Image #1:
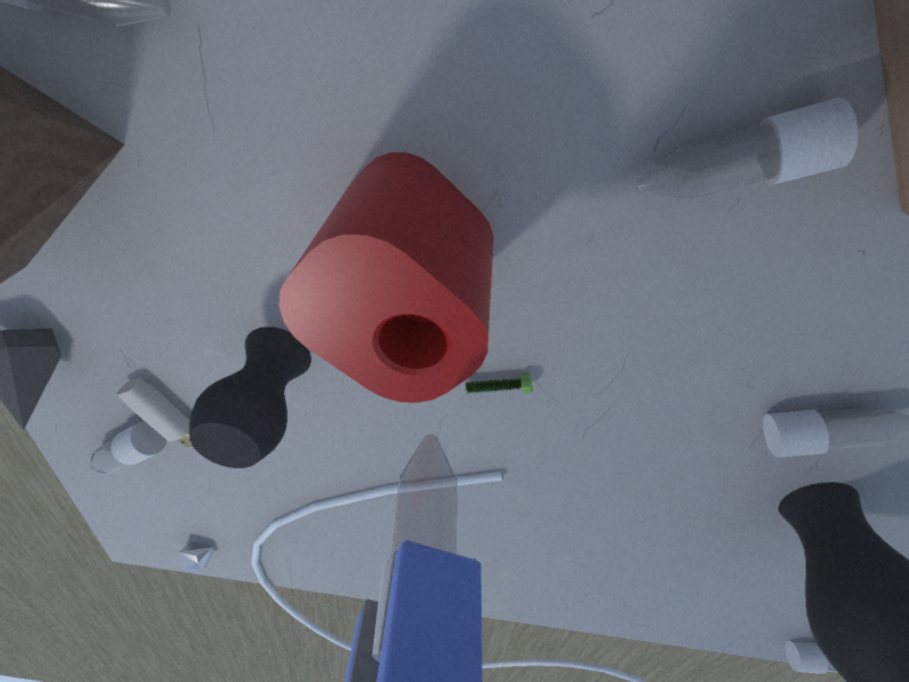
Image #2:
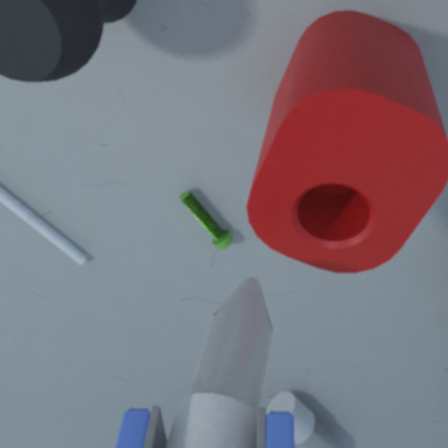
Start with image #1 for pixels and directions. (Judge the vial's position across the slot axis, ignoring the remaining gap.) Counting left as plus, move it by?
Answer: 7.3 mm
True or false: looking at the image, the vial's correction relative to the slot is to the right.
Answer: False
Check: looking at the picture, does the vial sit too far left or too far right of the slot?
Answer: Too far right
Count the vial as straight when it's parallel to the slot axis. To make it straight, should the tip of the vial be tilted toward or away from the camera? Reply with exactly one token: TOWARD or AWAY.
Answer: AWAY
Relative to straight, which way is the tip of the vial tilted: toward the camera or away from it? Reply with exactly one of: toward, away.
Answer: toward
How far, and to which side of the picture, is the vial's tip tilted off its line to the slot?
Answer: 4.9° to the left
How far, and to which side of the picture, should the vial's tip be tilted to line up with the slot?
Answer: 4.9° to the right
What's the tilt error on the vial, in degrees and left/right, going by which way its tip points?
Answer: 4.9° left
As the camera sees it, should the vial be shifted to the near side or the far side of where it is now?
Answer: the near side
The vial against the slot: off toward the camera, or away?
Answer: away
